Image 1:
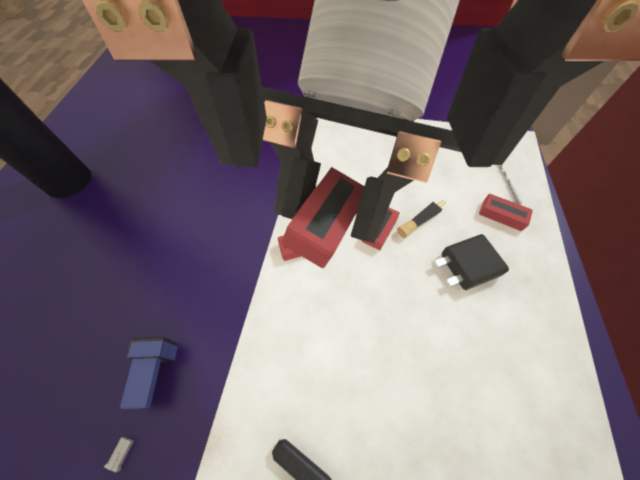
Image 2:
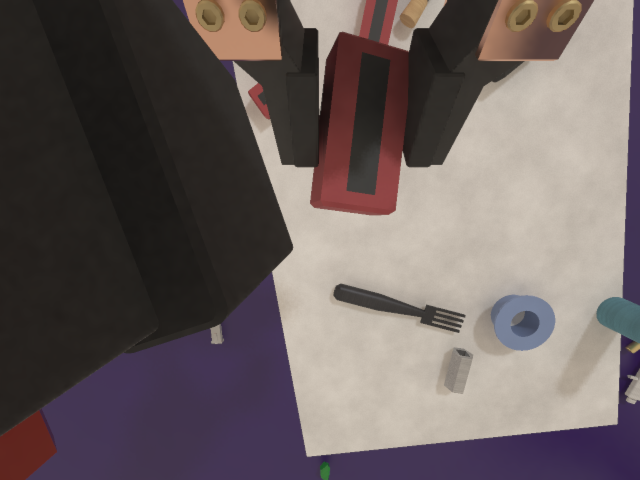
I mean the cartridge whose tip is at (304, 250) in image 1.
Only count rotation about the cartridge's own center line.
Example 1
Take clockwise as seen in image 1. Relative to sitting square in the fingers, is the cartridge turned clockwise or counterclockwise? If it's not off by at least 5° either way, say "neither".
Clockwise

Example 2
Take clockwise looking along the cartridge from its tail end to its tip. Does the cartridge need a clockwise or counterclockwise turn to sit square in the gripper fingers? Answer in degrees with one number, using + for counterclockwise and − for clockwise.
-15
